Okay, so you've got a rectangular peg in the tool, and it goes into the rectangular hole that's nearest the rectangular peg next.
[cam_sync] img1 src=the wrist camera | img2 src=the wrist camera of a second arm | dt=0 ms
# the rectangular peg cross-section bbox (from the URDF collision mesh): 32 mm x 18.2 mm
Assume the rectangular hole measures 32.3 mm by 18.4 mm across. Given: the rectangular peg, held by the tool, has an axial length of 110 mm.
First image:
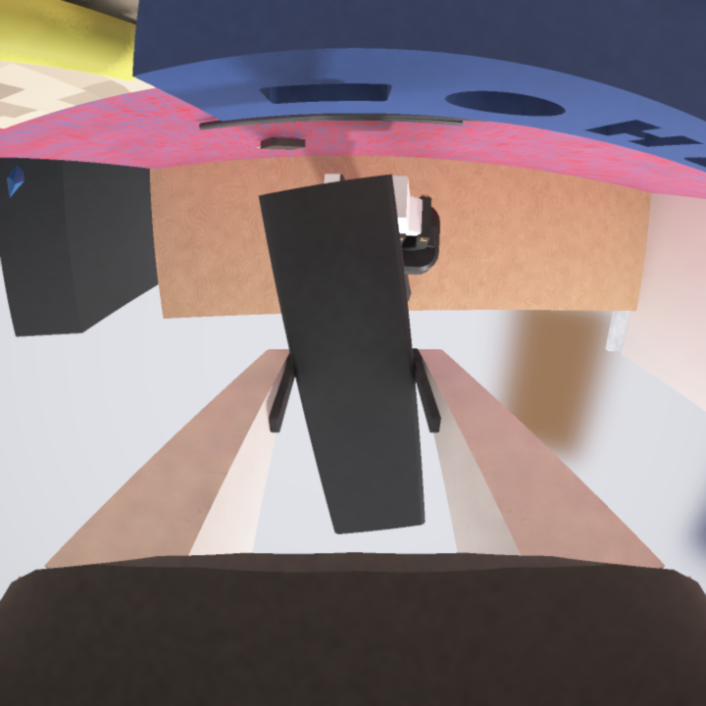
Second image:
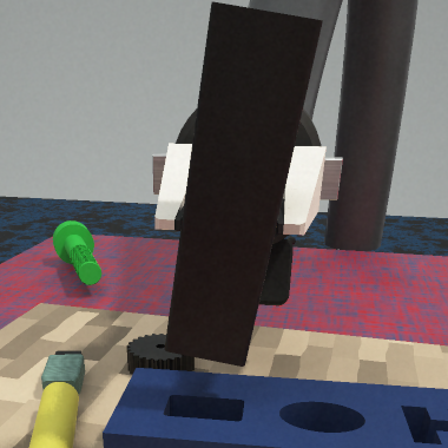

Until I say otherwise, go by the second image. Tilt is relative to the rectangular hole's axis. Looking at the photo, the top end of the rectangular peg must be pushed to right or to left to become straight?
left
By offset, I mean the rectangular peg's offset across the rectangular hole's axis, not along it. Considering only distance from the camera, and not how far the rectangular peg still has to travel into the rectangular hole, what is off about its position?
It is too far from the camera
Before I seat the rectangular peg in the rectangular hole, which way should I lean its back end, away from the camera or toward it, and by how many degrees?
Away from the camera, by 2 degrees.
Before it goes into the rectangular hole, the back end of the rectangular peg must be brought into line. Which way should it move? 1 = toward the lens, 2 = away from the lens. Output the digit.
2
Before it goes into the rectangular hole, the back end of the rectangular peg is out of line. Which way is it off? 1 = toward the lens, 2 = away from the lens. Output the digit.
1
